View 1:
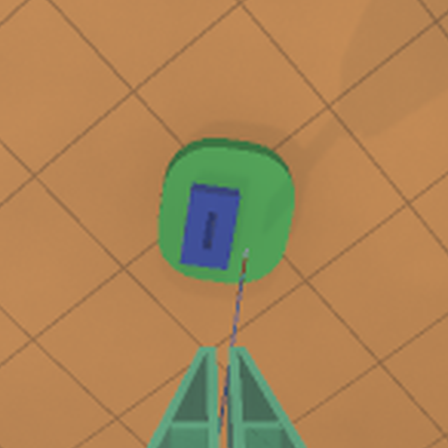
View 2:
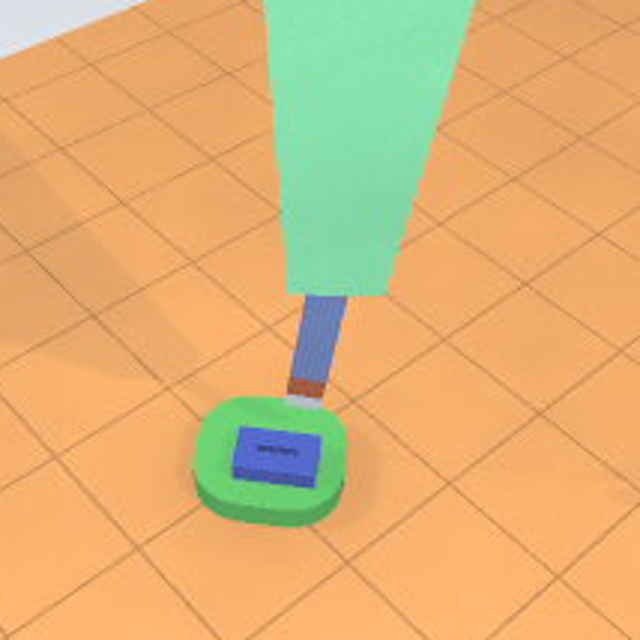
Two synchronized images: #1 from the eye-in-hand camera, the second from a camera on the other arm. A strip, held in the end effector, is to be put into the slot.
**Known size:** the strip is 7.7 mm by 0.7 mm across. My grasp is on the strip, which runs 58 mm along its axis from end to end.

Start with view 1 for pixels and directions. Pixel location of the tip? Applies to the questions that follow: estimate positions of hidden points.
(244, 263)
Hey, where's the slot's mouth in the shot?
(209, 231)
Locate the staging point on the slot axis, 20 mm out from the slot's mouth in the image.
(210, 272)
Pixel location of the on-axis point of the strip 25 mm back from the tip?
(234, 329)
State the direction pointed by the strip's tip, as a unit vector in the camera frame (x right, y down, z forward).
[0.11, -0.47, 0.88]
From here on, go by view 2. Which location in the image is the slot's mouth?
(277, 449)
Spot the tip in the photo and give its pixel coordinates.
(302, 406)
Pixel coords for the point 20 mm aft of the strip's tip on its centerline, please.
(314, 350)
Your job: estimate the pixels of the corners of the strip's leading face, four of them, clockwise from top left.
(284, 401), (320, 407), (319, 410), (283, 404)
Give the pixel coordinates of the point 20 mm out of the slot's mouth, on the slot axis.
(278, 387)
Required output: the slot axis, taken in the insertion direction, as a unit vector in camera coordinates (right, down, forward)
[-0.04, 0.68, 0.73]
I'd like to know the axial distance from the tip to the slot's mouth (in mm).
5.2
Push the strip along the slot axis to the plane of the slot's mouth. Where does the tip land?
(301, 421)
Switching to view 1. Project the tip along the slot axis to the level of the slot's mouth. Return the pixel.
(243, 253)
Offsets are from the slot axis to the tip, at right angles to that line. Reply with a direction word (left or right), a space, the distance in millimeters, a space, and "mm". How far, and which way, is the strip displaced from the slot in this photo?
right 7.1 mm
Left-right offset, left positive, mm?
-7.1 mm
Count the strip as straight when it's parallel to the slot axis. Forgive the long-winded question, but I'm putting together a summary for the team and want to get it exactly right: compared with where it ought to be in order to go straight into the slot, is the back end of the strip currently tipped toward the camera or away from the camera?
Away
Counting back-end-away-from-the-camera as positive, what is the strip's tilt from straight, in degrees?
5 degrees
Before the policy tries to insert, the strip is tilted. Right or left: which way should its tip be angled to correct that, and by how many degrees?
Left, 7 degrees
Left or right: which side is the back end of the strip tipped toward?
Left
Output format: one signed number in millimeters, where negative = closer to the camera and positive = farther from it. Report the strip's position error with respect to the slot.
5.6
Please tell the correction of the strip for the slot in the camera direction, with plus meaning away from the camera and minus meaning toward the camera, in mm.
-5.6 mm
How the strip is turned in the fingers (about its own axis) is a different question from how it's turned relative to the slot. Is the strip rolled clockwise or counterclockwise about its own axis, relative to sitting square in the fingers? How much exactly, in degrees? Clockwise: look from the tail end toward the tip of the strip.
7° clockwise
